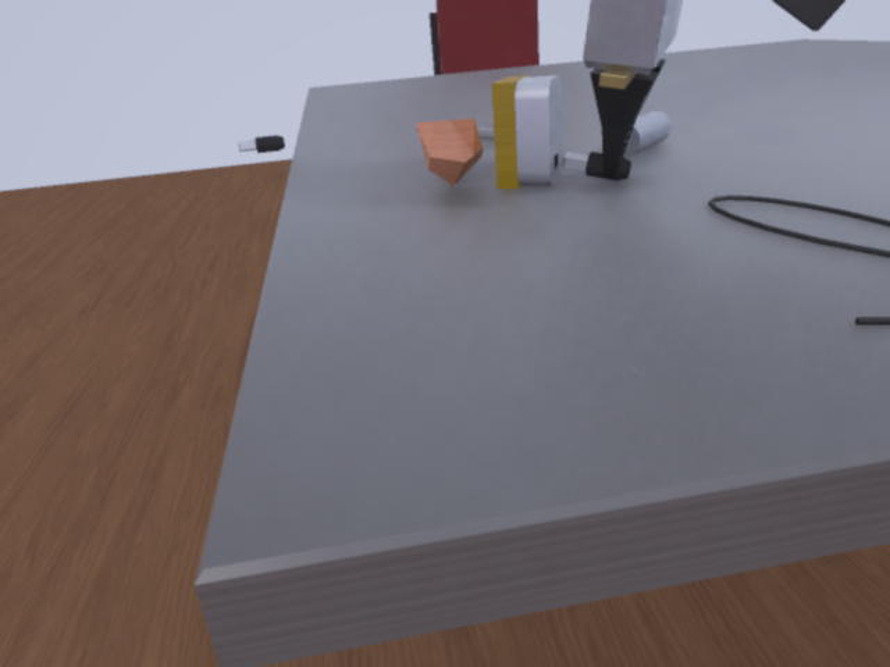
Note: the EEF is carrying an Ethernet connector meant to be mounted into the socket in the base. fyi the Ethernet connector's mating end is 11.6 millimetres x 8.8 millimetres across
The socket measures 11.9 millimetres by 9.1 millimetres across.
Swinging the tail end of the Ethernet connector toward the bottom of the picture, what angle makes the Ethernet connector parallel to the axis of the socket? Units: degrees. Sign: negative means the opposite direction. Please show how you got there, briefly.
Tip at (564, 159)
30 mm back along its center line: (612, 167)
If it were straight, that would be at (613, 159)
The difference has a component of 8.4 px toward the bottom of the picture
At about 1.7 px/mm, that's 8.4 / 1.7 = 4.9 mm
Its tail end leans asin(4.9 / 30) = 9° that way, so its tip points toward the top of the picture
Answer: -9
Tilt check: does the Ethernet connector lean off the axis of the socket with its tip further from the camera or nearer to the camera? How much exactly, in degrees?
0°
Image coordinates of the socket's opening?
(556, 160)
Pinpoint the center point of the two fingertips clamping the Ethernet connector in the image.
(611, 173)
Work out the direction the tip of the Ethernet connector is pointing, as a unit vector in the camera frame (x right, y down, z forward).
[-0.93, -0.23, 0.29]
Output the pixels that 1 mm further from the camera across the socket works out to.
0.3
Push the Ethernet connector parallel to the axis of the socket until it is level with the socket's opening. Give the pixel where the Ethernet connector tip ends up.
(556, 159)
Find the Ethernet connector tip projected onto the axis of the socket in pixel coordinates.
(563, 160)
